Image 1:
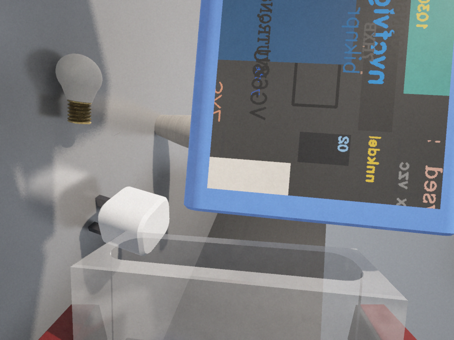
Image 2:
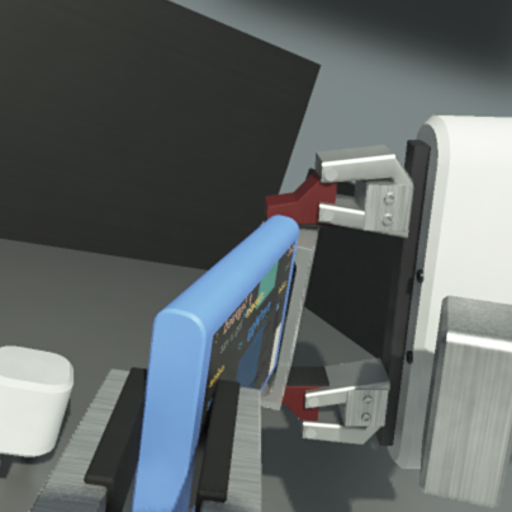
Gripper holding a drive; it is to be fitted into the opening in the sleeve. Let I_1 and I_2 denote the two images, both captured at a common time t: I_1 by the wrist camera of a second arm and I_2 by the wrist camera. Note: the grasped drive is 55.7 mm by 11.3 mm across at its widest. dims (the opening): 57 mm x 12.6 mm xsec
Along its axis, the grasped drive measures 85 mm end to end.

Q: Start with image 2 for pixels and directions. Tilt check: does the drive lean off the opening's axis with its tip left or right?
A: right

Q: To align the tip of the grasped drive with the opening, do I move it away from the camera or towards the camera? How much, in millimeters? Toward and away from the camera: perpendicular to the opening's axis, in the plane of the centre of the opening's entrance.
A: away, 16.9 mm

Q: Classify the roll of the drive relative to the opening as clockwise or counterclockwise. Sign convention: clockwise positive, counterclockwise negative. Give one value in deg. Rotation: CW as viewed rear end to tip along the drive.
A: -1

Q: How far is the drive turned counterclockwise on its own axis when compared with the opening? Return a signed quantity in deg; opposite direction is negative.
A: 1

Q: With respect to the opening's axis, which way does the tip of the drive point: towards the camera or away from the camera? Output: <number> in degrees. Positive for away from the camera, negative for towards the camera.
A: 1
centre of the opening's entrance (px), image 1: (230, 255)
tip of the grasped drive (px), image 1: (308, 217)
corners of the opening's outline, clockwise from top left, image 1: (100, 257), (130, 236), (347, 253), (373, 283)
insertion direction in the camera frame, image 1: [-0.03, 0.99, 0.10]
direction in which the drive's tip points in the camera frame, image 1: [-0.08, 1.00, 0.00]
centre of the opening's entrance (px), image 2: (267, 327)
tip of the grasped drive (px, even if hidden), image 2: (271, 295)
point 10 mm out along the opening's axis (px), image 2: (262, 340)
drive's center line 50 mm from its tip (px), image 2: (221, 361)
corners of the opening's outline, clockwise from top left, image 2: (263, 249), (299, 257), (270, 399), (237, 391)
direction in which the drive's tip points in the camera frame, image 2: [0.27, -0.21, 0.94]
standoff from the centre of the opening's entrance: 10.4 mm
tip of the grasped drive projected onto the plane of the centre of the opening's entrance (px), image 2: (276, 284)
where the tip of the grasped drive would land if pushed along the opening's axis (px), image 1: (305, 262)

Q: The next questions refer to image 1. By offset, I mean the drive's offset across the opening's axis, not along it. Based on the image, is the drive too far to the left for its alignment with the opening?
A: No

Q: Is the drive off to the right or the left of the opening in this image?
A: The right
